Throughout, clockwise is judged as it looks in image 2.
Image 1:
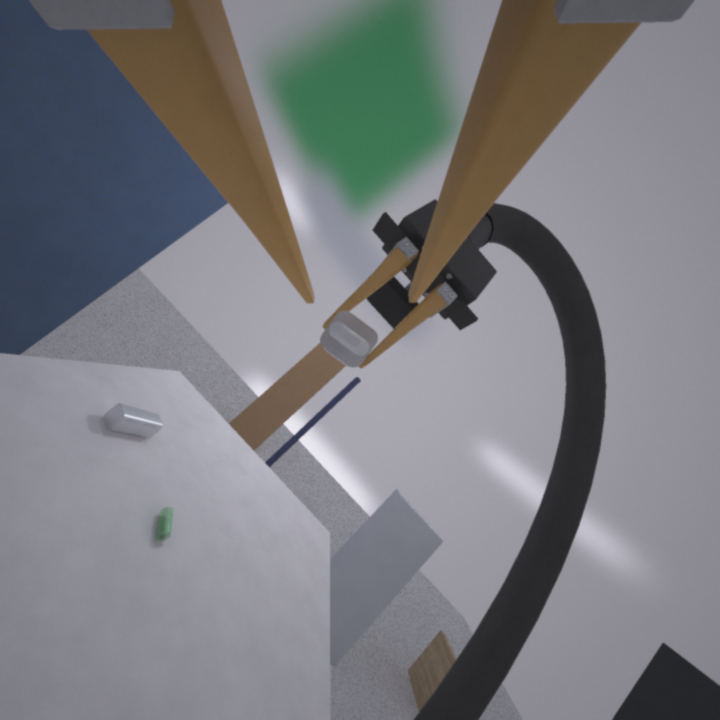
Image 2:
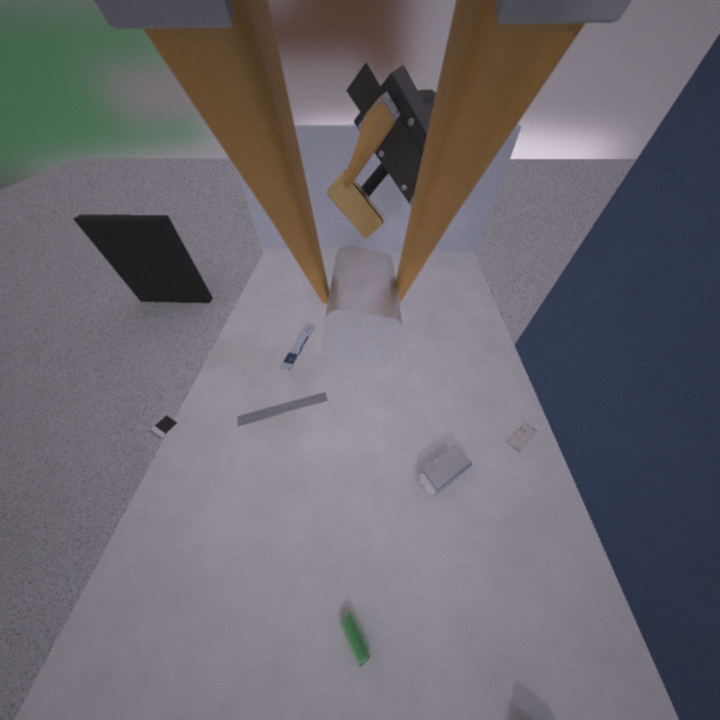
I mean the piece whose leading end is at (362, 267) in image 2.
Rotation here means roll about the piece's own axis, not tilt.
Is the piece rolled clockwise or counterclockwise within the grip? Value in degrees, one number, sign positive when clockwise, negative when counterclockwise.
+11
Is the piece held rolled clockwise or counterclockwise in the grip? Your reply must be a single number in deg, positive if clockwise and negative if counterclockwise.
+11
